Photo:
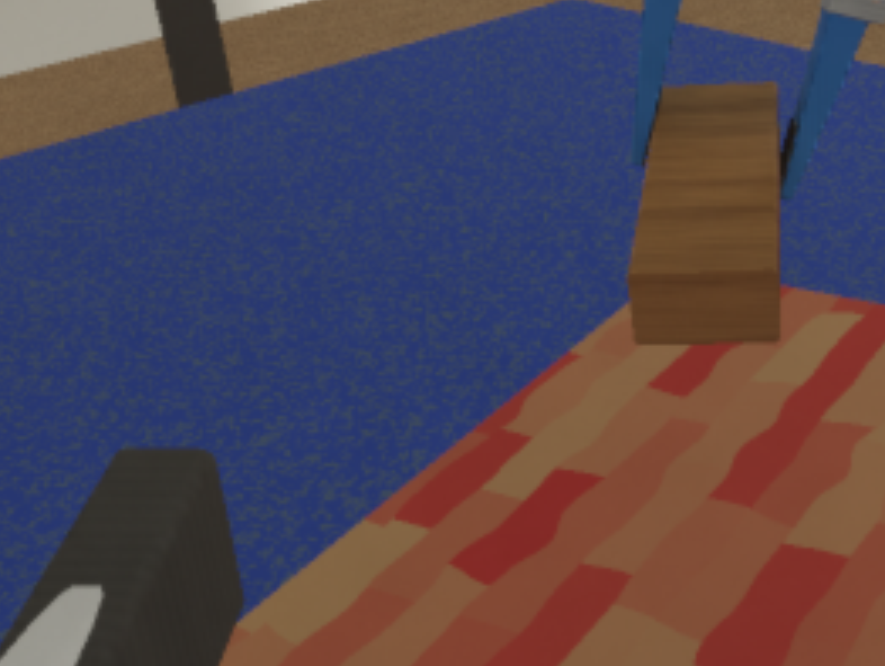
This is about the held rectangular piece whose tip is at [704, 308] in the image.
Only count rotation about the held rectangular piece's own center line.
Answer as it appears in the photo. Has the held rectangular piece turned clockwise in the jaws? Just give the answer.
No
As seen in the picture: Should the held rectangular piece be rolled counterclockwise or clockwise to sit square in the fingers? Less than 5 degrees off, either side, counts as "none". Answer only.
Clockwise
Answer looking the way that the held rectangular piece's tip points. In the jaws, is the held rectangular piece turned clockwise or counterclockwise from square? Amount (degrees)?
17 degrees clockwise
